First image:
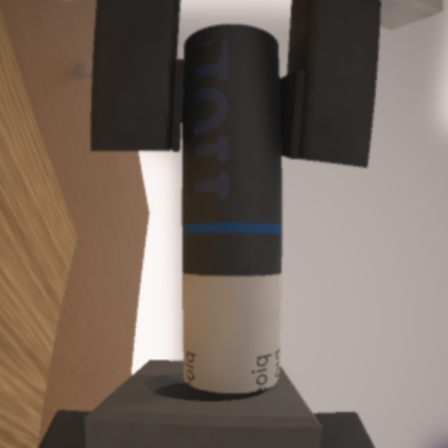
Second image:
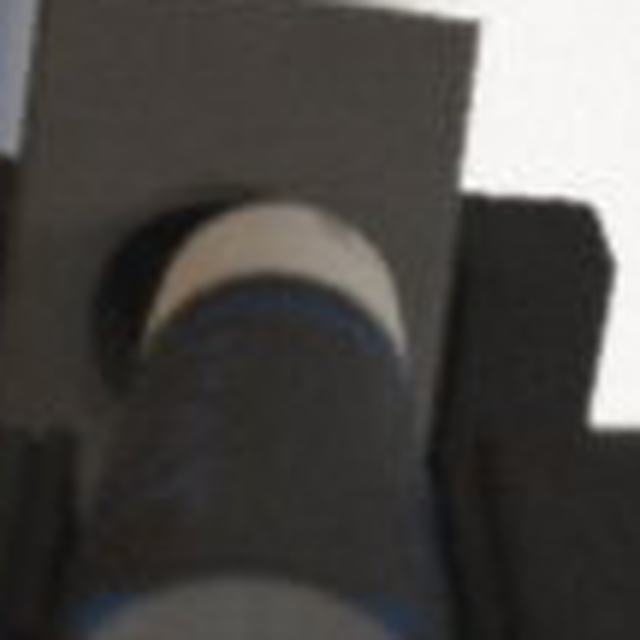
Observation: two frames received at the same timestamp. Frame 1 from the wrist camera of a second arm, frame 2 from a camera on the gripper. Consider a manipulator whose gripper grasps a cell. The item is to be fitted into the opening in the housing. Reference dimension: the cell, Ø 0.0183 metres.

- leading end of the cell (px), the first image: [231, 378]
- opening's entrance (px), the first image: [205, 384]
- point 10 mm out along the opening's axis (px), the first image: [207, 331]
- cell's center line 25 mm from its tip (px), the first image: [232, 246]
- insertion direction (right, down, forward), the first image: [-0.03, 1.00, 0.07]
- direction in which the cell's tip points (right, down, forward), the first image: [0.00, 0.98, 0.17]
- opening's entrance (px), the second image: [213, 331]
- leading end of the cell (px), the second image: [277, 319]
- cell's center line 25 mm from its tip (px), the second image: [269, 429]
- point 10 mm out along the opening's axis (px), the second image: [210, 357]
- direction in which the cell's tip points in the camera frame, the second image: [0.01, -0.13, 0.99]
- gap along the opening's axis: 1.0 mm
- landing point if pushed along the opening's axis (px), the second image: [277, 316]
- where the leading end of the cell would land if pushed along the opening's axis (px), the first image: [231, 383]
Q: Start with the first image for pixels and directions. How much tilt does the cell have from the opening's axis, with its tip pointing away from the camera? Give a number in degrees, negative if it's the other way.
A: 6
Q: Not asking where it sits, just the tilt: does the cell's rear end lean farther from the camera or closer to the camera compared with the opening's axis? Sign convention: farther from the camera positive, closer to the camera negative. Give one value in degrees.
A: -6
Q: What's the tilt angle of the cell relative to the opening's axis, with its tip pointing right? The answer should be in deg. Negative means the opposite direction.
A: 1
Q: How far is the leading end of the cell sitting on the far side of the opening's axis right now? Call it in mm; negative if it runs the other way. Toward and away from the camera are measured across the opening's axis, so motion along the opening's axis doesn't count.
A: 1.7
